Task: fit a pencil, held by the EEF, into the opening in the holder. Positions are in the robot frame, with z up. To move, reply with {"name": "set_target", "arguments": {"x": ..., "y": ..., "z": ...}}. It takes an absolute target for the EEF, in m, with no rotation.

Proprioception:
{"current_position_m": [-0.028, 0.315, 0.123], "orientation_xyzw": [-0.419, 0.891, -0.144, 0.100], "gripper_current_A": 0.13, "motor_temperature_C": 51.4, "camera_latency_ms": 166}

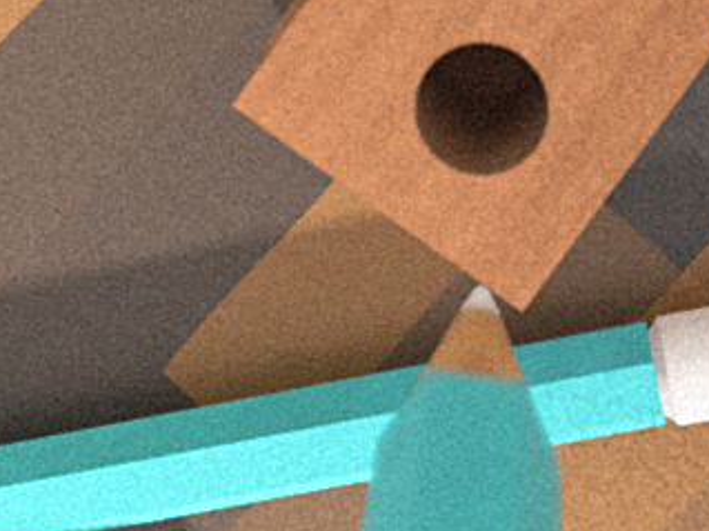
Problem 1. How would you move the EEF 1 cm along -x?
{"name": "set_target", "arguments": {"x": -0.038, "y": 0.315, "z": 0.123}}
